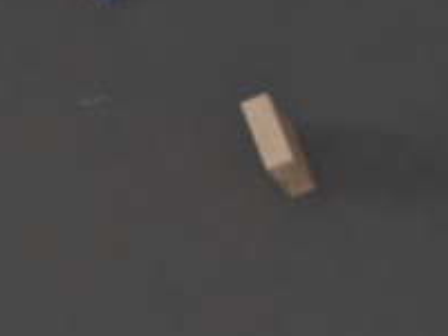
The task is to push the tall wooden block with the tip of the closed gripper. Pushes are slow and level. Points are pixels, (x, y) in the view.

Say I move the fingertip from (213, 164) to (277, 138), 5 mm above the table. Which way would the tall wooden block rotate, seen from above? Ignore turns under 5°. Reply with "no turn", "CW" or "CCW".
CW
